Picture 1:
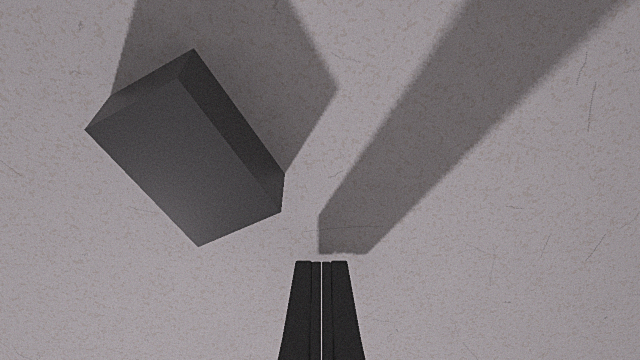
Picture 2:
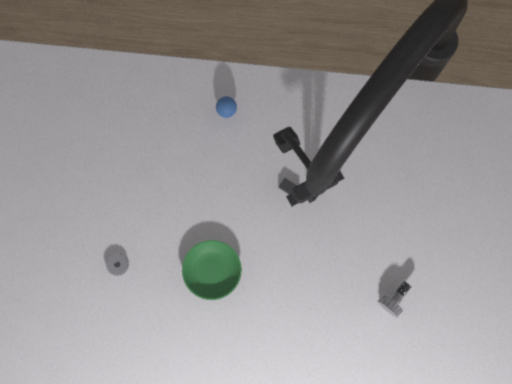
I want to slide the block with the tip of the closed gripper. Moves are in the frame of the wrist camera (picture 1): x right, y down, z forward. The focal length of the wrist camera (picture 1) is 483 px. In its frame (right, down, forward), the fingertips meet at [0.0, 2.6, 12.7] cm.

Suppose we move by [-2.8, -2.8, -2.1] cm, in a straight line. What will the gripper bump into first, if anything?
The block

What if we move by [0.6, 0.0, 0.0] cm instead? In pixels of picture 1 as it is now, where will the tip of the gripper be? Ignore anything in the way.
[344, 279]
